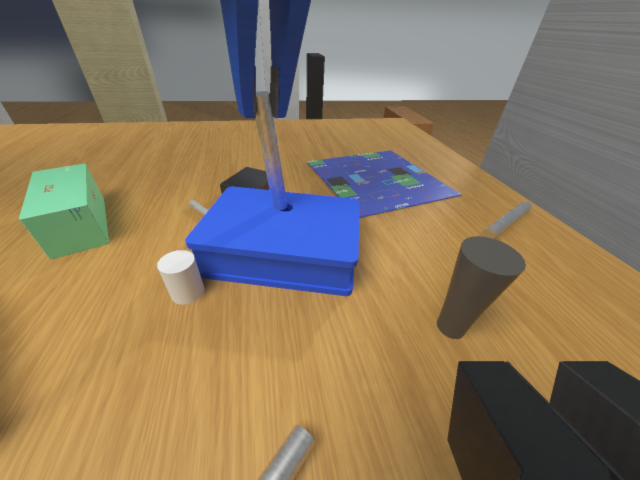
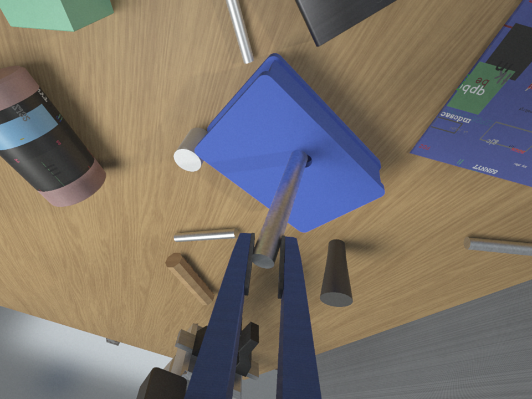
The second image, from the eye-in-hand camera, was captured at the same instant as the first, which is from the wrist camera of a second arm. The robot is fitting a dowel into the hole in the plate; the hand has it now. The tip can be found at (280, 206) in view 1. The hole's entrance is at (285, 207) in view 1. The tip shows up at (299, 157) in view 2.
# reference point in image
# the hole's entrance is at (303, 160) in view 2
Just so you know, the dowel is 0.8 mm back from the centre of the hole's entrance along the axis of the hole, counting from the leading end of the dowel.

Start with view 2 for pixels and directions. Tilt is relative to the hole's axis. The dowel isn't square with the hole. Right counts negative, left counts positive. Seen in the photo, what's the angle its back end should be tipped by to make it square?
-6°

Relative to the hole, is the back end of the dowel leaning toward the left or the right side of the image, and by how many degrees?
Toward the left side, 6 degrees

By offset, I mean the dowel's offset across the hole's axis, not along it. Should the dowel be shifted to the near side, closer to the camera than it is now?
No

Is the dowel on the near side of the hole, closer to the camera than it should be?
Yes

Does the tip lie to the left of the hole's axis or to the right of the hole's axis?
left

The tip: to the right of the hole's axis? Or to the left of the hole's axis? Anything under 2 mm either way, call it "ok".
left
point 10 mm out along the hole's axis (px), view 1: (285, 196)
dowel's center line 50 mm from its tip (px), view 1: (269, 143)
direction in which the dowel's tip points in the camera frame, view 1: [0.05, 0.75, 0.66]
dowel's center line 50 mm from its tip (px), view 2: (279, 213)
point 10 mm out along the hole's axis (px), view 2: (301, 170)
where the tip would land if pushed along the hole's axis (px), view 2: (299, 156)
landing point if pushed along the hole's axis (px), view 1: (280, 206)

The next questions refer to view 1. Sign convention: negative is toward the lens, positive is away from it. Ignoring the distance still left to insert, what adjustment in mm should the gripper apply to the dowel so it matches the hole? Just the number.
-2

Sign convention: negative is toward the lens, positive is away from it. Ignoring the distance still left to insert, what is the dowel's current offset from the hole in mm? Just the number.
2
